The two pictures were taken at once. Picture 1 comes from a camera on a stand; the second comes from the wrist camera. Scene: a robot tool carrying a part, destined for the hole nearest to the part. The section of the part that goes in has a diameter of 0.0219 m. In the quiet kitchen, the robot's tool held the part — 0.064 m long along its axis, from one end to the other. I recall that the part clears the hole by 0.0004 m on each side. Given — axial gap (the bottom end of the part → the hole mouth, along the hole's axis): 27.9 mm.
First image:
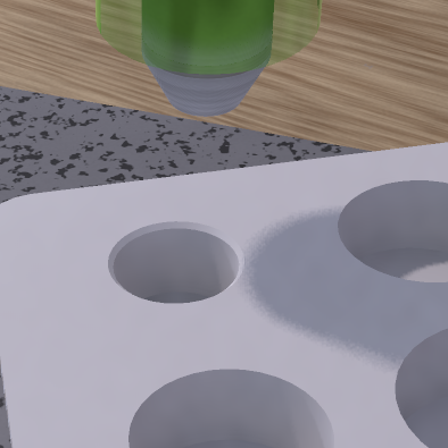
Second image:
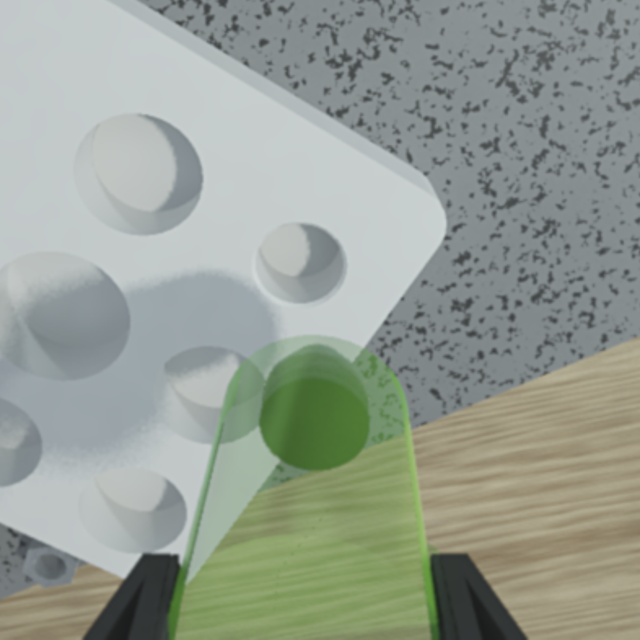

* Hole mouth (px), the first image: (175, 260)
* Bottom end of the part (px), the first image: (204, 96)
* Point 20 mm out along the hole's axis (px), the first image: (173, 168)
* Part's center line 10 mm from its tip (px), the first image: (206, 46)
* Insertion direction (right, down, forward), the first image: [0.07, 0.79, 0.61]
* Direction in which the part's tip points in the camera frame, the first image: [0.04, 0.76, 0.65]
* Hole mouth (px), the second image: (299, 266)
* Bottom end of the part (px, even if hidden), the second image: (317, 368)
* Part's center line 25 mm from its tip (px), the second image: (313, 446)
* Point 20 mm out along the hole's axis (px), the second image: (298, 305)
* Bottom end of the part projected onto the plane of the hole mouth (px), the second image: (315, 305)
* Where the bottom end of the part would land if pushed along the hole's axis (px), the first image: (205, 225)
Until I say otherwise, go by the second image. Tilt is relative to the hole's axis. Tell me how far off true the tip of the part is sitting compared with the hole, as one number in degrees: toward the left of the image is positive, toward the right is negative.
-3°
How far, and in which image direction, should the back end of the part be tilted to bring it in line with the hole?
3° to the right
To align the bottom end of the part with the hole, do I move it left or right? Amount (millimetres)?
4 mm left
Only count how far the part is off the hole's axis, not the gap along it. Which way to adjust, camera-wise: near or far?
Near.
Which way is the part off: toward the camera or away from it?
Away from the camera, 11 mm.
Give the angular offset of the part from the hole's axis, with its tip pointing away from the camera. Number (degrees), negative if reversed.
0
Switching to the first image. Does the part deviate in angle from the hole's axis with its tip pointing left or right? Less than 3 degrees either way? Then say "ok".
ok
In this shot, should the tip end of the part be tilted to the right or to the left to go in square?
It should be tilted to the right.
